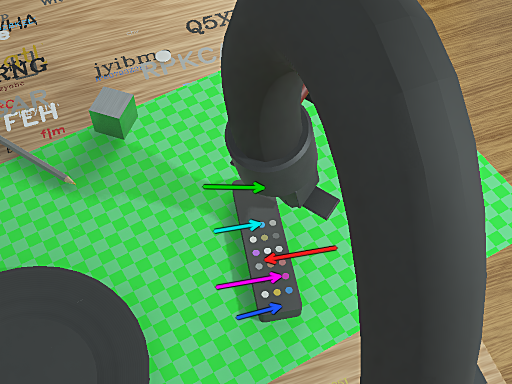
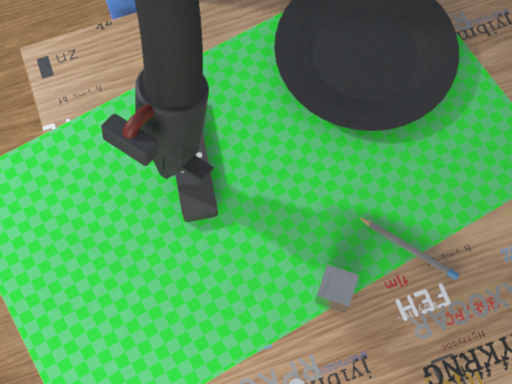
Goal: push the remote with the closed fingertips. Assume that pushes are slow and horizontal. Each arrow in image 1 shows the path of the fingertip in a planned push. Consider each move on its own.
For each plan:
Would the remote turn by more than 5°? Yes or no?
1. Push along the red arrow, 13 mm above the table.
Yes
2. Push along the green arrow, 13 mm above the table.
Yes
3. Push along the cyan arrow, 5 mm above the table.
Yes
